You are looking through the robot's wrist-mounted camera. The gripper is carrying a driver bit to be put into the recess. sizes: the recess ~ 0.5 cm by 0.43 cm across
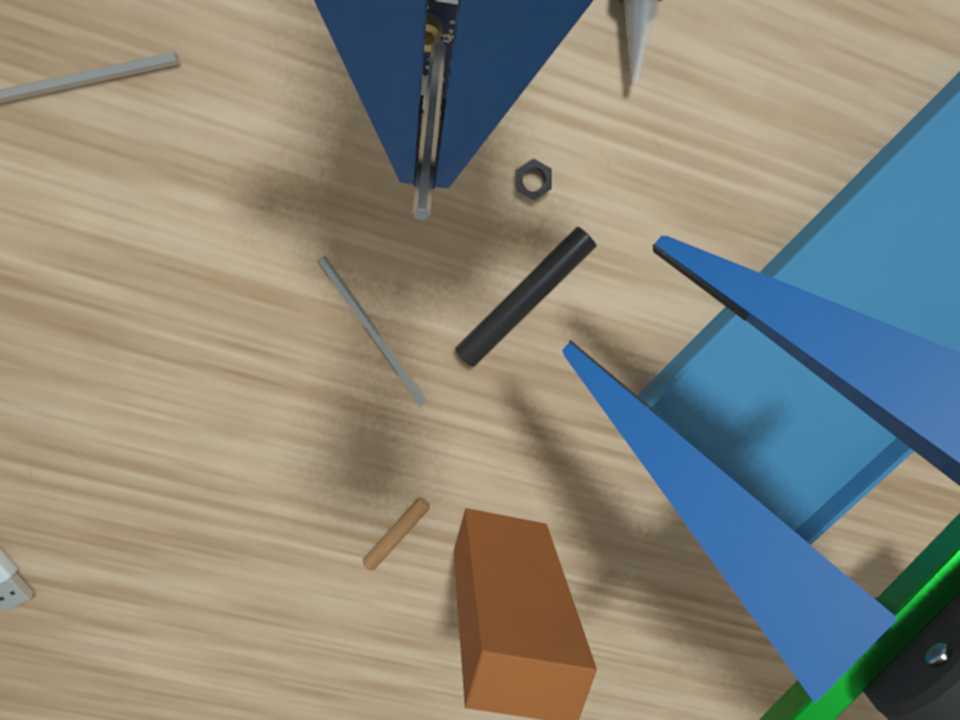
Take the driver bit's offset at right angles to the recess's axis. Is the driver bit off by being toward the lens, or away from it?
Away from the lens, 0.9 mm.

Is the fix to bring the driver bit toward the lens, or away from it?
Toward the lens, 0.9 mm.

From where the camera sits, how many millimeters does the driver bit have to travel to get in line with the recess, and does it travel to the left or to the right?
3.7 mm, to the left

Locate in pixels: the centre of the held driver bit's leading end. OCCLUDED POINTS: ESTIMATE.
[438, 45]

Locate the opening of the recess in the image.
[426, 38]

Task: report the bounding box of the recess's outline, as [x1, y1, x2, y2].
[418, 30, 434, 45]

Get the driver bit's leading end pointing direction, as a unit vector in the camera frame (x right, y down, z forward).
[0.02, -0.84, 0.54]

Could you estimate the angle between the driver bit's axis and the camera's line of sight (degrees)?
32 degrees

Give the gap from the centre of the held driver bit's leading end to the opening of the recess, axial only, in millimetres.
1.1 mm

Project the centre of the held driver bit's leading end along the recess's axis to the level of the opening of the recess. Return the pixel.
[438, 43]

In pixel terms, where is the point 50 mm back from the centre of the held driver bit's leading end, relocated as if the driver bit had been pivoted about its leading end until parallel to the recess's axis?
[426, 158]

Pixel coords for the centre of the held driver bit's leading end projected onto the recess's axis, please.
[426, 40]
